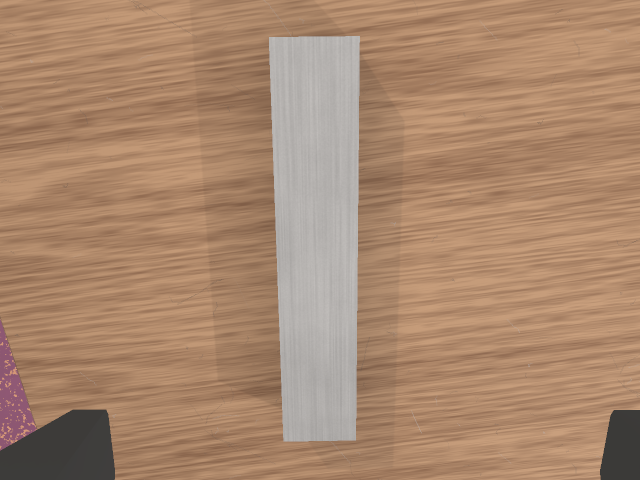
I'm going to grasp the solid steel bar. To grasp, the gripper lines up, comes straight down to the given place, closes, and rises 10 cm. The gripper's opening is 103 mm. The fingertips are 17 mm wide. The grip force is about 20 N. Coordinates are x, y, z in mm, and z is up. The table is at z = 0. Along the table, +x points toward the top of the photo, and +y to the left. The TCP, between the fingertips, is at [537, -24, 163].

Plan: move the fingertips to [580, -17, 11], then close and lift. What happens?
It swings in the fingers, since they grip too far from its center of mass.
